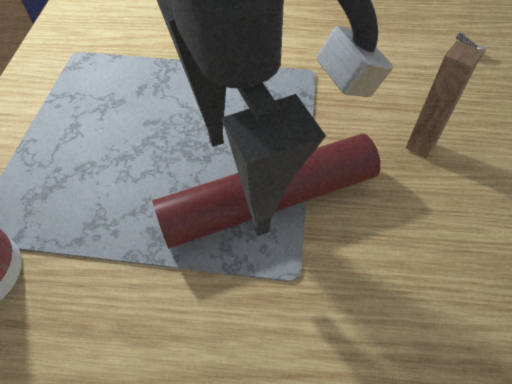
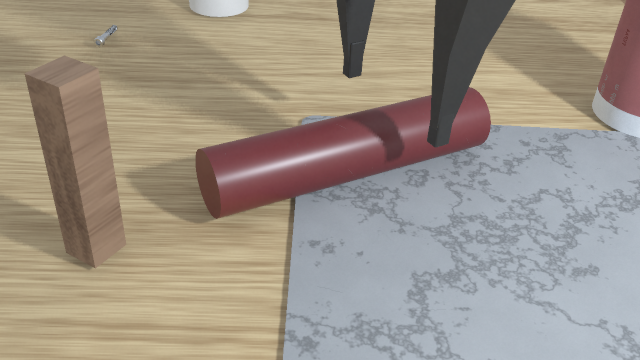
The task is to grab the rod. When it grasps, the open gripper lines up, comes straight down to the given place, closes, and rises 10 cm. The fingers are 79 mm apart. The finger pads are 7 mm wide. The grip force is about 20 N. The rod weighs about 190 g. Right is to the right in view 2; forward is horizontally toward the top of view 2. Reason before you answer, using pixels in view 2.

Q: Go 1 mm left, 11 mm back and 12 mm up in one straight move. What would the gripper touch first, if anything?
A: Path of the gripper's tip: (391, 106) to (394, 97)
Height above the table: 41 mm to 53 mm
Nothing is in the way.
Answer: Nothing
